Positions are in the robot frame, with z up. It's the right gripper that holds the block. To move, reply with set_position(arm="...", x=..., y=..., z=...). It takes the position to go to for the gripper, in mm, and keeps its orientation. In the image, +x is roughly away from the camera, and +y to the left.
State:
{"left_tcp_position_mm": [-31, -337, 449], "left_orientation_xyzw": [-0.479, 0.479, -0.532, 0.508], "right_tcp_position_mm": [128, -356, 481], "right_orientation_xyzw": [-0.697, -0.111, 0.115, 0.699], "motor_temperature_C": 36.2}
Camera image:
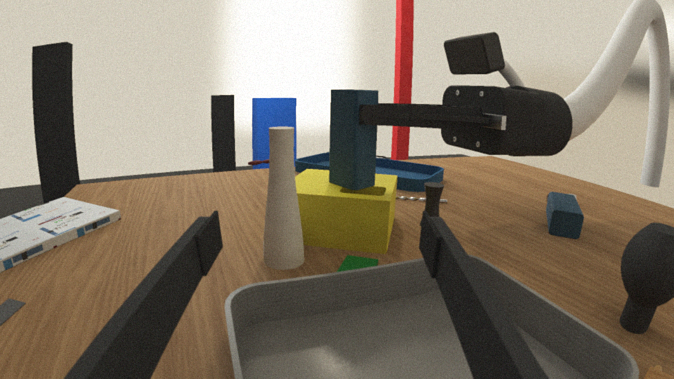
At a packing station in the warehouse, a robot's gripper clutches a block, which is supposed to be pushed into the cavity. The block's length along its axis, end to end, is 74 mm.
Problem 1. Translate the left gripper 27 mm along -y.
set_position(arm="left", x=-31, y=-364, z=449)
